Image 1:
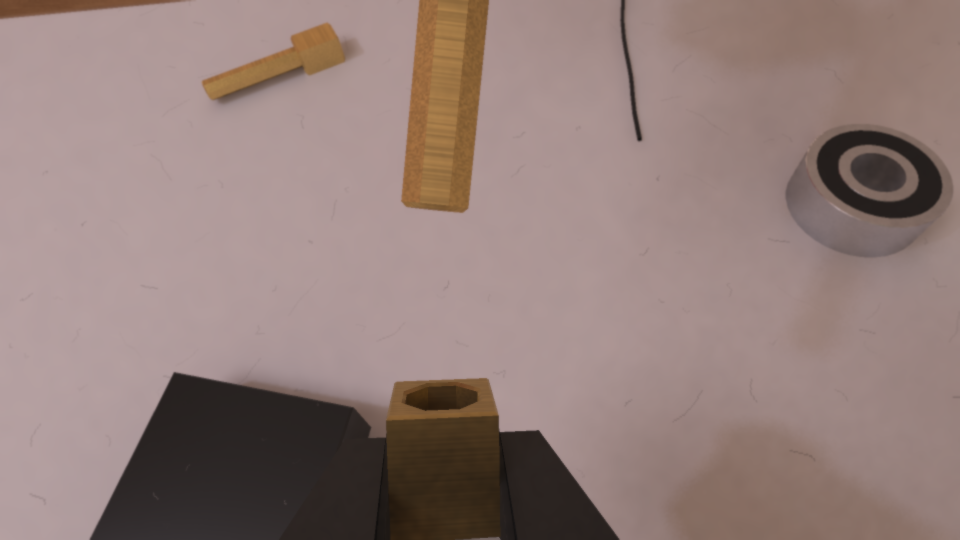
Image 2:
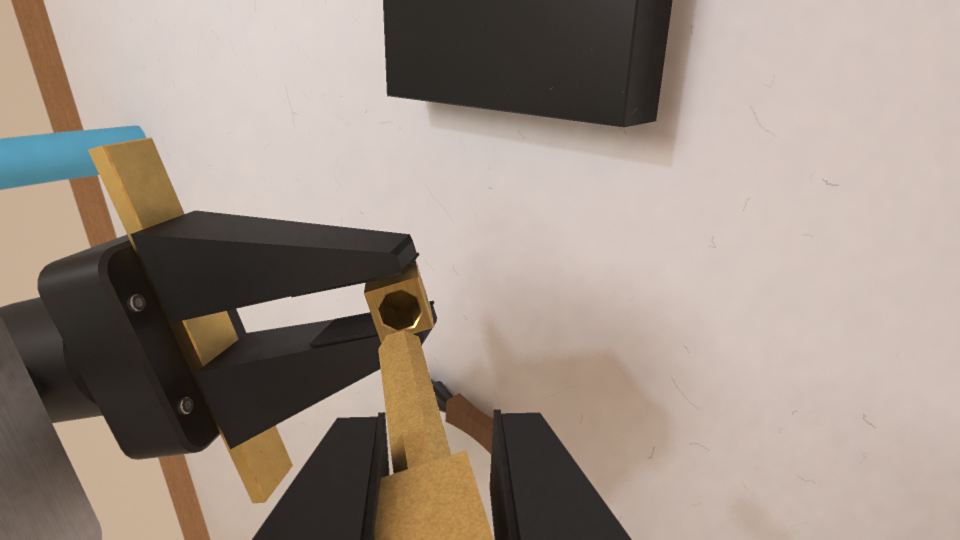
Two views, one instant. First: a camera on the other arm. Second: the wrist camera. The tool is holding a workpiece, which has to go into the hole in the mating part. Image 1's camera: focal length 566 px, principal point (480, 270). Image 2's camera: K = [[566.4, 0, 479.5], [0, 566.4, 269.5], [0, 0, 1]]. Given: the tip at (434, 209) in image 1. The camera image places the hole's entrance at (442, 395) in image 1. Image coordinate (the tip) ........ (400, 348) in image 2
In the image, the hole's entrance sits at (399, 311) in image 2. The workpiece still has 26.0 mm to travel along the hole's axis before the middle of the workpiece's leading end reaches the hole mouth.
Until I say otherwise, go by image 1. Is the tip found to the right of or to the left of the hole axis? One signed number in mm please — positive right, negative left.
0

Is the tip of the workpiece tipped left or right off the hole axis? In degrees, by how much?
Left, 7°

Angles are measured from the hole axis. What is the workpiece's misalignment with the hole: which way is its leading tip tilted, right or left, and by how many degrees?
Left, 7 degrees

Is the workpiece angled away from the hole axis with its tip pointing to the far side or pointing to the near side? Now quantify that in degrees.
Near side, 3°

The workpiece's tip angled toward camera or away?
toward

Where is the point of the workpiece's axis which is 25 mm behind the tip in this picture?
(453, 19)

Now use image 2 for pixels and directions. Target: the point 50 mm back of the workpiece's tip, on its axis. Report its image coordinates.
(435, 527)

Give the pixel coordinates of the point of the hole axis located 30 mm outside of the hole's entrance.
(401, 357)

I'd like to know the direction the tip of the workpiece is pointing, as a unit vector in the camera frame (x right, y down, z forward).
[-0.22, -0.35, 0.91]

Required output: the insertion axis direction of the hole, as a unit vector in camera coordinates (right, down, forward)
[-0.15, -0.25, 0.96]

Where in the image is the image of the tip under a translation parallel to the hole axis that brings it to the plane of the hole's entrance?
(399, 309)

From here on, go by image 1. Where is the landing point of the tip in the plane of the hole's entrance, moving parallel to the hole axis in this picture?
(439, 395)

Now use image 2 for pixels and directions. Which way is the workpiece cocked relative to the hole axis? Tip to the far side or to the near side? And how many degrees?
Near side, 6°

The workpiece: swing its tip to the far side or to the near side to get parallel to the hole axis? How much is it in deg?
Far side, 6°
